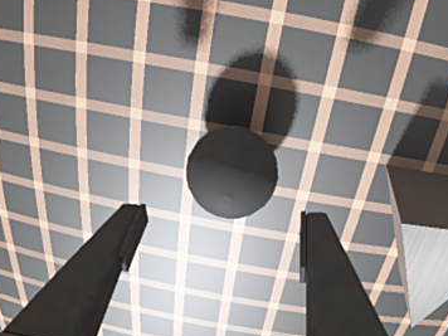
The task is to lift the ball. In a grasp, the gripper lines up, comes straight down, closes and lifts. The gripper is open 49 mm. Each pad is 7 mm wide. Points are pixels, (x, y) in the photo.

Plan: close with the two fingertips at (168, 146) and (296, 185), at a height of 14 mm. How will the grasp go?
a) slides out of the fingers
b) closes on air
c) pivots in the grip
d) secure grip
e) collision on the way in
d
